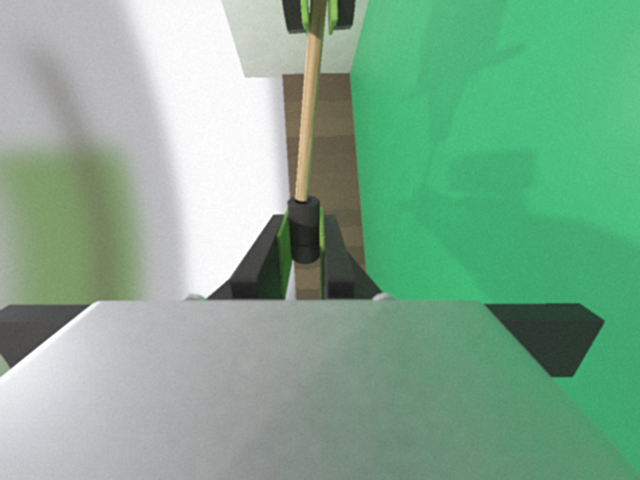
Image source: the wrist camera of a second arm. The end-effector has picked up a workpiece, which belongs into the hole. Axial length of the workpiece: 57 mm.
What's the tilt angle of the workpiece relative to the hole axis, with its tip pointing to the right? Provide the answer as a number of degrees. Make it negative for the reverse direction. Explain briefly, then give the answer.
Tip at [301, 198]
30 mm back along its center line: [310, 100]
If it were straight, that would be at [297, 99]
The difference has a component of 12.5 px to the right
At about 3.48 px/mm, that's 12.5 / 3.48 = 3.6 mm
Its rear end leans asin(3.6 / 30) = 7° that way, so its tip points to the left
=> -7
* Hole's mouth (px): [303, 200]
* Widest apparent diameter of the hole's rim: 17 px
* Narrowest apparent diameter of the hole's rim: 7 px
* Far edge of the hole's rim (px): [303, 197]
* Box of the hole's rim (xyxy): [295, 197, 311, 203]
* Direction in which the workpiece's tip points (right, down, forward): [-0.11, 0.86, 0.50]
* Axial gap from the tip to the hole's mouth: 0.4 mm
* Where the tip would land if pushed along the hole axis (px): [301, 199]
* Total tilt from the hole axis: 7°
